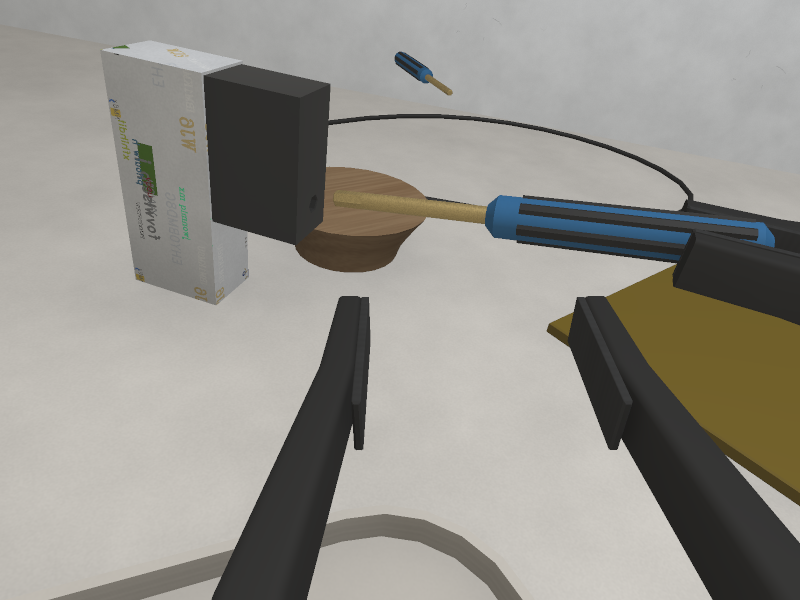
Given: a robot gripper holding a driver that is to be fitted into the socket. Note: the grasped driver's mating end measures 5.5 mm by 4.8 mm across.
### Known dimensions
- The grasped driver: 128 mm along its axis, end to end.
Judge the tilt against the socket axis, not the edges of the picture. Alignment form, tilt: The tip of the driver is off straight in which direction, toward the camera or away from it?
The tip is off straight by 4° away from the camera.
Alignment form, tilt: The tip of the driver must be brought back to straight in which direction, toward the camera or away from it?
The tip must be brought back 4° toward the camera.
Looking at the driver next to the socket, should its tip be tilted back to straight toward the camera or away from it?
Its tip should be tilted back toward the camera.
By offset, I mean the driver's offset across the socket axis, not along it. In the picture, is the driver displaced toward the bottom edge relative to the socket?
No
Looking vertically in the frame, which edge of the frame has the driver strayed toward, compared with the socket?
The top edge
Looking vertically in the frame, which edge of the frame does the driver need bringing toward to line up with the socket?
The bottom edge
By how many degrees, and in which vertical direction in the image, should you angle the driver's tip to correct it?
7° up
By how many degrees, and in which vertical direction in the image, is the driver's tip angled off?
7° down
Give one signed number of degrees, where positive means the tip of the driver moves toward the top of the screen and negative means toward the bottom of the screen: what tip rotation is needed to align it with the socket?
7
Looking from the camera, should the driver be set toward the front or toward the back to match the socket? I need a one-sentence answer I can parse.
It should be set toward the back.
